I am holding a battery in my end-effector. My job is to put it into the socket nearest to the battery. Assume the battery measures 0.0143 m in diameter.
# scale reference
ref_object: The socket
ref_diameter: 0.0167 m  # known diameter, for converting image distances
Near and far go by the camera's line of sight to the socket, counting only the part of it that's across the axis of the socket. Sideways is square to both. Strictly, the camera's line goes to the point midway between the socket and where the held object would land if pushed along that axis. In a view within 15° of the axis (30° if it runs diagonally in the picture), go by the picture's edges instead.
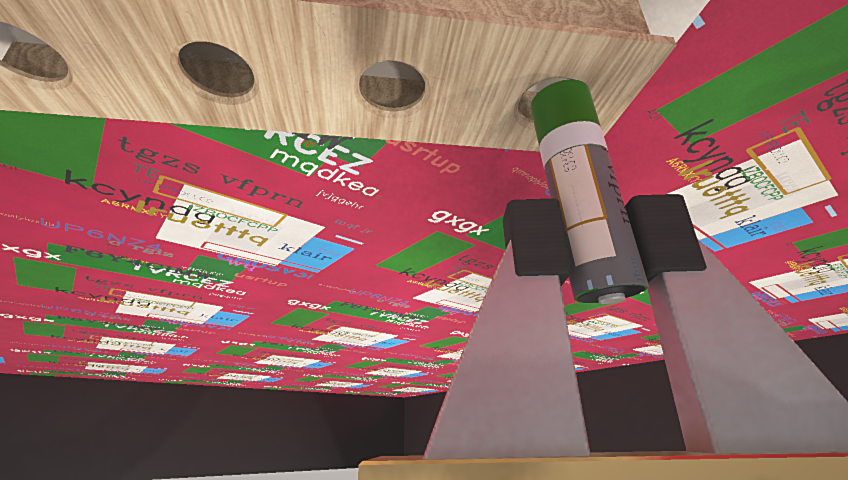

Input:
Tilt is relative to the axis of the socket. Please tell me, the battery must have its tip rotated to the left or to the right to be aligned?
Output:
To the right.

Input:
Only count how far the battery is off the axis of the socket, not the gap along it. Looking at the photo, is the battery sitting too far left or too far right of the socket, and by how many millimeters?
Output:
Too far right, 2.3 mm

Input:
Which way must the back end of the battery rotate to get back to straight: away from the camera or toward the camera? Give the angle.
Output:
Toward the camera, 5°

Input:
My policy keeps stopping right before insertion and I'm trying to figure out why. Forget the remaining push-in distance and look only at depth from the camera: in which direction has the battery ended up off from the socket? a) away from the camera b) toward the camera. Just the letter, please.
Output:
b
